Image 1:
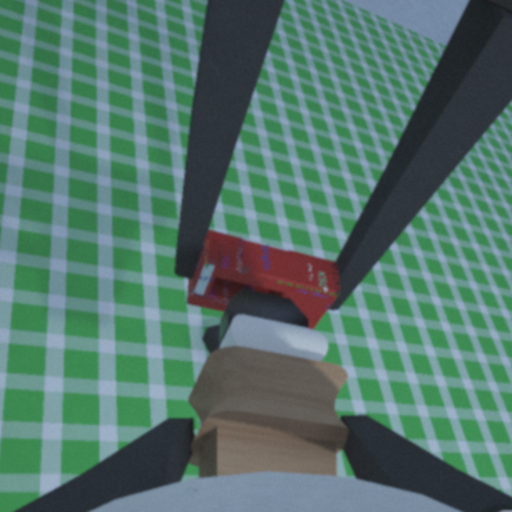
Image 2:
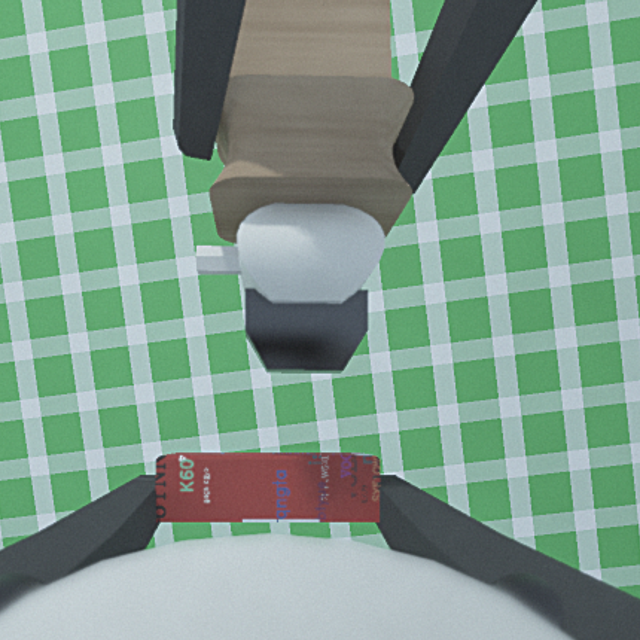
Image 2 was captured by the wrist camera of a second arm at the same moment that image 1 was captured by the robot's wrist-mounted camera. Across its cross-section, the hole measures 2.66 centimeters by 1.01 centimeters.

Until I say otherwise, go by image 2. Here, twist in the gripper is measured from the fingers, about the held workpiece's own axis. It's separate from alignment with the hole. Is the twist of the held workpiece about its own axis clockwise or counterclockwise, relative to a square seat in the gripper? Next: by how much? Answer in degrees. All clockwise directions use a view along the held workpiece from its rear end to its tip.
20.2° clockwise

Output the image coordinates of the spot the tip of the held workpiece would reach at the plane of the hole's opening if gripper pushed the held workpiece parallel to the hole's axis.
(304, 457)

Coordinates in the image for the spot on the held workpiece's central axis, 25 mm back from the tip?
(305, 258)

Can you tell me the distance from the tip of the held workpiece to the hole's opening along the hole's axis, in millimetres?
18.9

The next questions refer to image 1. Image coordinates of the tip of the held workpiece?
(263, 299)

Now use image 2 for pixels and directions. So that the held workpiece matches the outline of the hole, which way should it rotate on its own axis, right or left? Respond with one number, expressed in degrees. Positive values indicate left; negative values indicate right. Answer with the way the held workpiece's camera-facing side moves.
0.7

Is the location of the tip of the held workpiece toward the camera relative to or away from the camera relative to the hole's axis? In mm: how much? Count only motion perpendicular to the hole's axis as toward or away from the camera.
21.0 mm toward

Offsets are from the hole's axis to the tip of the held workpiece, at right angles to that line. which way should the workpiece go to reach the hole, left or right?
left

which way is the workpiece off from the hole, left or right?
right

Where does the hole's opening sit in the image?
(294, 454)

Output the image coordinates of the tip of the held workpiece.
(304, 371)

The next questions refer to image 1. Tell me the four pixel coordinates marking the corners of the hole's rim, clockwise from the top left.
(215, 278), (284, 294), (274, 310), (208, 295)

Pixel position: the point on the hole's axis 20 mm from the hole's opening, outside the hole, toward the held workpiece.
(246, 338)

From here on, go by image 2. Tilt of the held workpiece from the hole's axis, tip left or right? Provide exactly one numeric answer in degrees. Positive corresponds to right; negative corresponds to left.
-0.6

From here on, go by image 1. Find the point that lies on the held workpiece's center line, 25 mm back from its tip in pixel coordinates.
(264, 363)

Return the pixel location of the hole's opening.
(246, 295)

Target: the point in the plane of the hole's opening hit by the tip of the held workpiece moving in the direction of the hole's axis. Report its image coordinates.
(262, 256)

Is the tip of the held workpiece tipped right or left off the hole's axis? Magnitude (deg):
0.6° right

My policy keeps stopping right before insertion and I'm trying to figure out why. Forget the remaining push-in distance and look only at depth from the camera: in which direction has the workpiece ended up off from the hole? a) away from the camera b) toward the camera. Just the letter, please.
b
